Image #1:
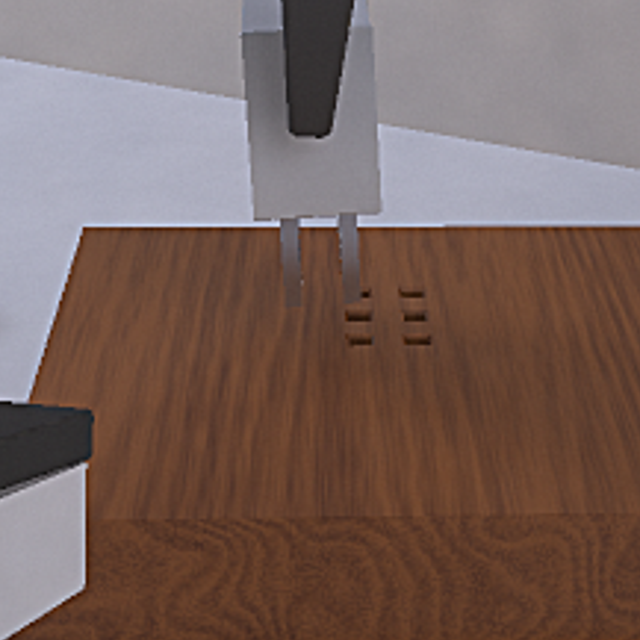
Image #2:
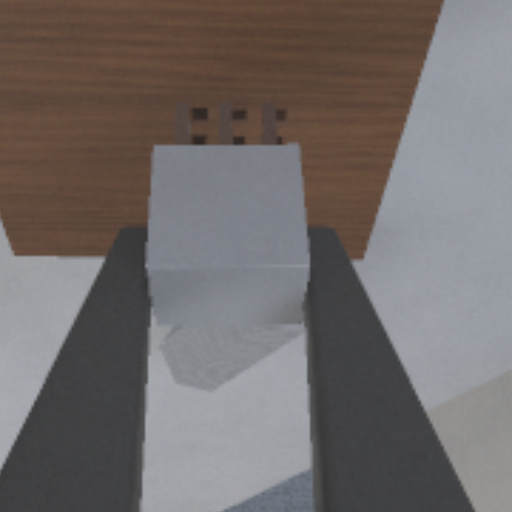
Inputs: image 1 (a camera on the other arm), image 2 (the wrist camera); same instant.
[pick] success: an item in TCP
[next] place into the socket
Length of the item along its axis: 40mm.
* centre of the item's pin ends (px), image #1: [321, 278]
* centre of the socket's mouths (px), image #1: [387, 315]
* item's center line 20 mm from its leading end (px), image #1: [313, 145]
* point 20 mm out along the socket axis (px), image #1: [389, 185]
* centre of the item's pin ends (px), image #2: [225, 123]
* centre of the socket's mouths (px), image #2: [238, 129]
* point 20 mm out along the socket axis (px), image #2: [239, 207]
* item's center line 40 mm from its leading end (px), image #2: [228, 296]
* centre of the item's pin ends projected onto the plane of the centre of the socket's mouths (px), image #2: [225, 96]
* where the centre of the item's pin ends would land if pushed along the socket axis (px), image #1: [321, 324]
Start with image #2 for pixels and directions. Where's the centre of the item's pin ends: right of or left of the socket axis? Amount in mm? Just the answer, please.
left, 2.5 mm
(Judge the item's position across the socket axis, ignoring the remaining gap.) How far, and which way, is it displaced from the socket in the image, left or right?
2.5 mm left
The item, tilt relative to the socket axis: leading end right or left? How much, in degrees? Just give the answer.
0°
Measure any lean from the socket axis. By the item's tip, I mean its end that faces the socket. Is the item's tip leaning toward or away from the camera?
It's leaning away from the camera.
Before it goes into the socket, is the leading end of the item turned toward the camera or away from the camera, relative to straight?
away
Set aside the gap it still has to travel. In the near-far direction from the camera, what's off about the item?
It's too near the camera.
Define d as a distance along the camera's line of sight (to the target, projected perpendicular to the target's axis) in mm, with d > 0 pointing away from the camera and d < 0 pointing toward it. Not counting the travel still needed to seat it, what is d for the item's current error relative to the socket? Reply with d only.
-9.5
